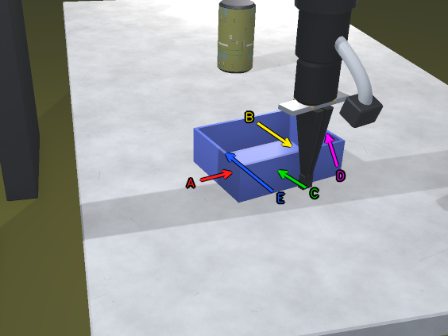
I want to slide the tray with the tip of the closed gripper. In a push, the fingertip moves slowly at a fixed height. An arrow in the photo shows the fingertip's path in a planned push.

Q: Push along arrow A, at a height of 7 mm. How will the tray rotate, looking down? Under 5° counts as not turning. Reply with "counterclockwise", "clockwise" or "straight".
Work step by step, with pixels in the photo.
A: The push goes from (201, 180) to (230, 172).
In the photo, it goes mostly right.
The center of mass is at (266, 156). Projected to the push's height, it's at (266, 162).
The push's line passes through the center of mass.
Pushing right, through the center of mass, slides it with almost no turn.
Answer: straight
